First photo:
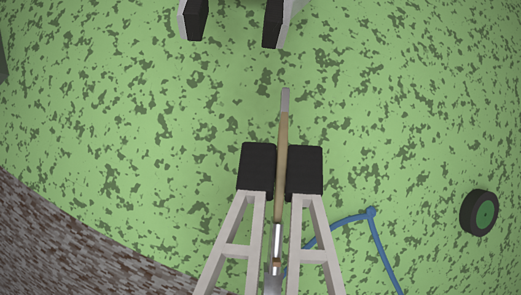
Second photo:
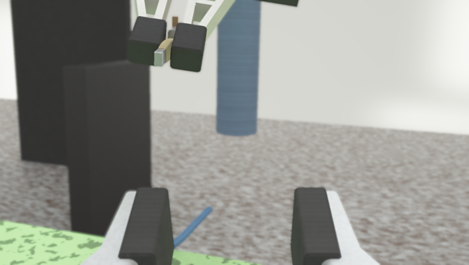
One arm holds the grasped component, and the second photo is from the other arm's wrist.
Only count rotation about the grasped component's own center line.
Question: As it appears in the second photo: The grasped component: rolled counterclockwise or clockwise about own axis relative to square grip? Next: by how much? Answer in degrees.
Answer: 6° counterclockwise
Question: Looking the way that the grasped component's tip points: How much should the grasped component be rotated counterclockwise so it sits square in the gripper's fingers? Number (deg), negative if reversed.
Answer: 6
